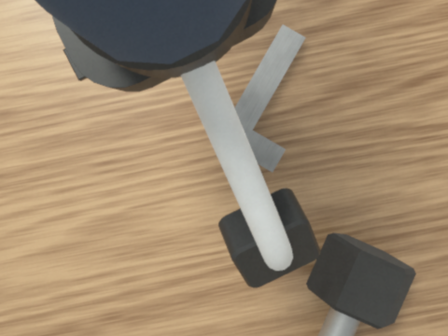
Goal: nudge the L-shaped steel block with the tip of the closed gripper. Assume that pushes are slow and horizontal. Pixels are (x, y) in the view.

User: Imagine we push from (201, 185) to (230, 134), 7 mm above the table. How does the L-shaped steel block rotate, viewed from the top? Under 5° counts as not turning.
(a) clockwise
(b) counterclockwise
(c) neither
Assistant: c
